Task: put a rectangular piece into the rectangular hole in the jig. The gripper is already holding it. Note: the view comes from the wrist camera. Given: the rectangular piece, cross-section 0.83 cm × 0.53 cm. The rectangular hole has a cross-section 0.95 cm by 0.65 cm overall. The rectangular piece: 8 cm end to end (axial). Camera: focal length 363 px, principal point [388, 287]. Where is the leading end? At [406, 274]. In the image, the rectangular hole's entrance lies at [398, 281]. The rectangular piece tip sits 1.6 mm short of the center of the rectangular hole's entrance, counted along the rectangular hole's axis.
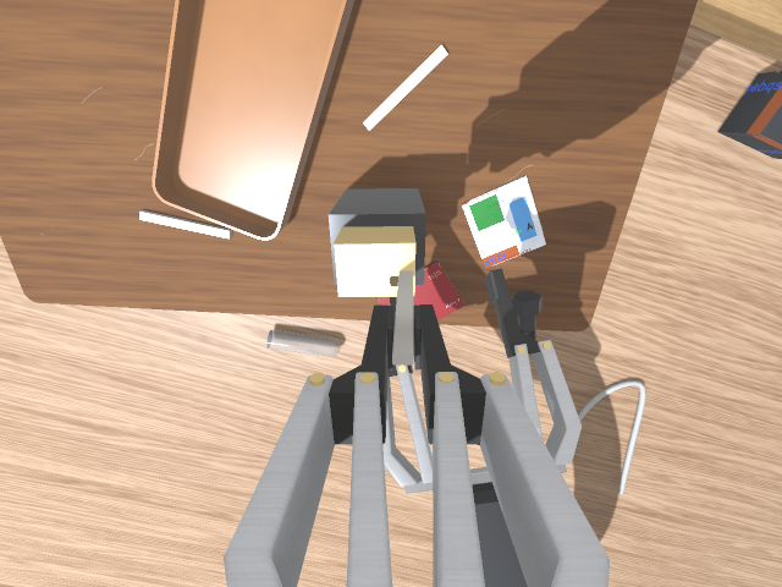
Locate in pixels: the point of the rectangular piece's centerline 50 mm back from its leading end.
[404, 319]
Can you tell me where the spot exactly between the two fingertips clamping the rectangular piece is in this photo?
[403, 325]
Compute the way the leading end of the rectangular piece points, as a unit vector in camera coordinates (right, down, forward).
[0.06, -0.43, 0.90]
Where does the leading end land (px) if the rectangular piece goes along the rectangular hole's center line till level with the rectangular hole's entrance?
[406, 273]
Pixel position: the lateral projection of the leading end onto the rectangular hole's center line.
[398, 282]
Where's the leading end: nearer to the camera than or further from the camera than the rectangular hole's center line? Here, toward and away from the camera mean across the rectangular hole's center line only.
nearer
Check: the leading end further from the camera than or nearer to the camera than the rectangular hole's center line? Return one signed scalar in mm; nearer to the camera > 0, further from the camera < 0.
5
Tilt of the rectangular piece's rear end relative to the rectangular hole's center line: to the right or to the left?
left
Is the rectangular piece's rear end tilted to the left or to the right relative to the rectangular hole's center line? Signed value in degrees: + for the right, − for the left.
-2.4
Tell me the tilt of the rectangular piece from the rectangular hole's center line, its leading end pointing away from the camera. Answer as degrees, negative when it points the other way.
-0.6
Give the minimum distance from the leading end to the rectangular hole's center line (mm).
7 mm
